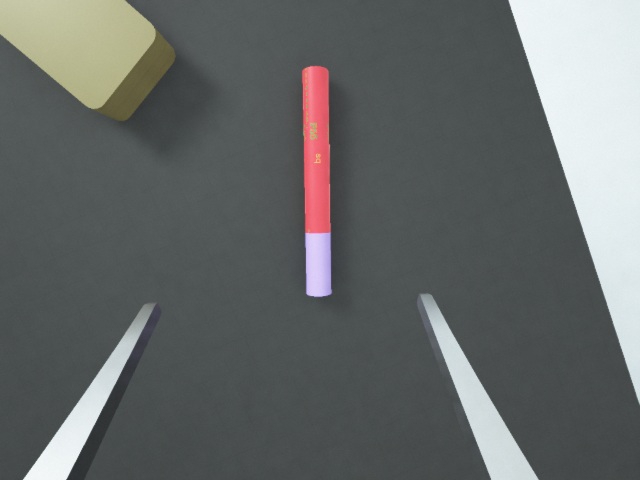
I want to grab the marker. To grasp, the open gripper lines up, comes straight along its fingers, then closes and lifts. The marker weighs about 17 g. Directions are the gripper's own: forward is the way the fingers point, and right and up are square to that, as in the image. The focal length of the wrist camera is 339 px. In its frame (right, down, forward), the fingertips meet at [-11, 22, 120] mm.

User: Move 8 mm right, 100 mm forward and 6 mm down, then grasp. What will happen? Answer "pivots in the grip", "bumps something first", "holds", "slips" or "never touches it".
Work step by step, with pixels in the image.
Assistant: Open fingertips: [235, 191] and [385, 187]
Their height above the table: 19 mm
Way in: clear.
Between the pads: nothing. They close 2 mm short of it.
Answer: never touches it

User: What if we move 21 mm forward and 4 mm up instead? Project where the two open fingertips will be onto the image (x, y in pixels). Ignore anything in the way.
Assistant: [176, 259] and [405, 252]

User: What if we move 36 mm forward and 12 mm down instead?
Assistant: [195, 267] and [393, 261]

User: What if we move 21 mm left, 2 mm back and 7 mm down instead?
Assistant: [103, 326] and [357, 317]

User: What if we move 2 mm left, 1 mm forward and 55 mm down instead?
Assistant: [191, 391] and [394, 383]
